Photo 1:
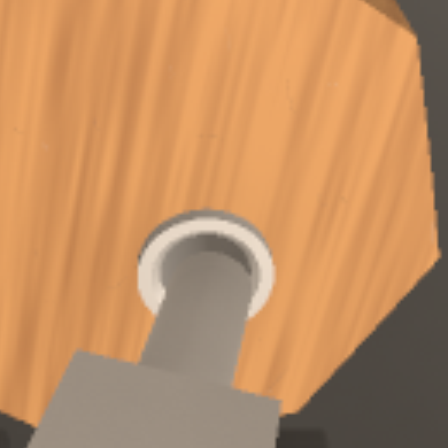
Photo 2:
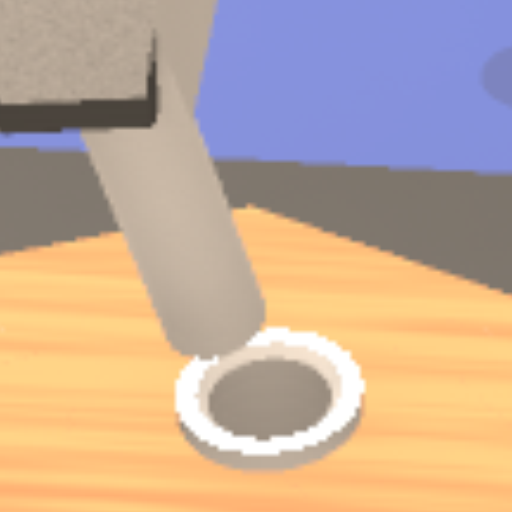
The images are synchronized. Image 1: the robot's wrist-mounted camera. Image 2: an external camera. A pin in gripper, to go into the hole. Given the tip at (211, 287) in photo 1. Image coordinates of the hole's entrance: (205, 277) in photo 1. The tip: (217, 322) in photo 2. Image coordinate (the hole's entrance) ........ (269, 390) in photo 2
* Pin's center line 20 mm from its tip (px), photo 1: (195, 340)
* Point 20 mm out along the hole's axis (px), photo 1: (211, 346)
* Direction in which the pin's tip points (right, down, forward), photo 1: [0.18, -0.55, 0.82]
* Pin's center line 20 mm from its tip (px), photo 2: (177, 225)
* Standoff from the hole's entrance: 11.8 mm
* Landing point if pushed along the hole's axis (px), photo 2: (223, 391)
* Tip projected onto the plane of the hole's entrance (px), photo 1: (208, 249)

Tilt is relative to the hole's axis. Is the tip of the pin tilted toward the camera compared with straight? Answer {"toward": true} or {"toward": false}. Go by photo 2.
{"toward": false}

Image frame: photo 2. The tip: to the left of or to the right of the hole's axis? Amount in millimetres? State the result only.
Left, 5.9 mm

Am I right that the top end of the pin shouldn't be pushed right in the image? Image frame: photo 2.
No

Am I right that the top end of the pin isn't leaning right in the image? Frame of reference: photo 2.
Yes
